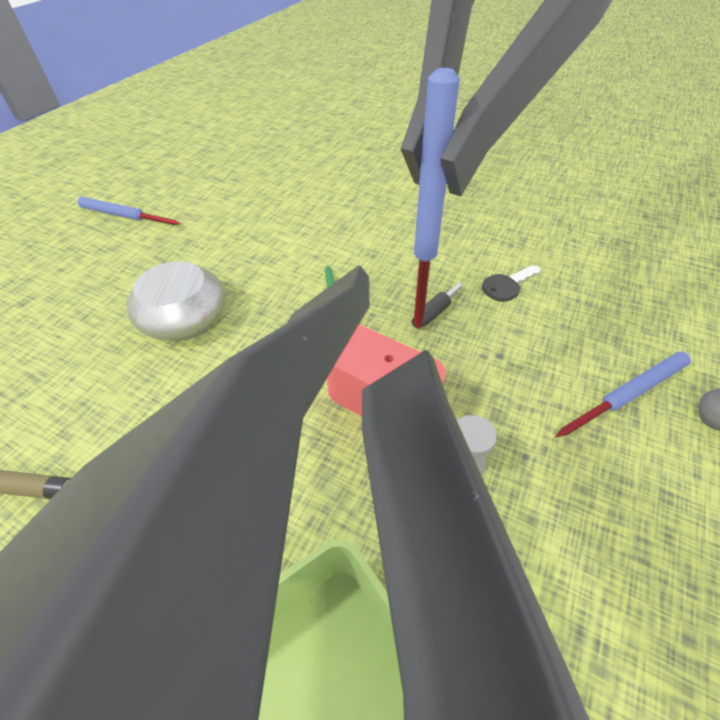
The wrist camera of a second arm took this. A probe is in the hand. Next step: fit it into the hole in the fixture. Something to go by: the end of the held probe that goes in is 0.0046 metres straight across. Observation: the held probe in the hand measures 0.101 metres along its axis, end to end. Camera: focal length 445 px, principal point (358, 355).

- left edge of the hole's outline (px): (384, 358)
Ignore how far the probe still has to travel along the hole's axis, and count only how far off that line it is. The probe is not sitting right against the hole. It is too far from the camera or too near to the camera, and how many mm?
Too near to the camera, by 1 mm.
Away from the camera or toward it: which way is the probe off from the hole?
toward
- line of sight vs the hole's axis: 40°
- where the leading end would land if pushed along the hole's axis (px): (413, 362)
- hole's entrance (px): (389, 358)
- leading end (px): (417, 329)
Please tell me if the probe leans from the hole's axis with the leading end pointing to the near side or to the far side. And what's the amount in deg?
near side, 3°
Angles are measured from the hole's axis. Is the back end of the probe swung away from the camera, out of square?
Yes
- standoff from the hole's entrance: 24 mm
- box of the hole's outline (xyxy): [384, 354, 394, 362]
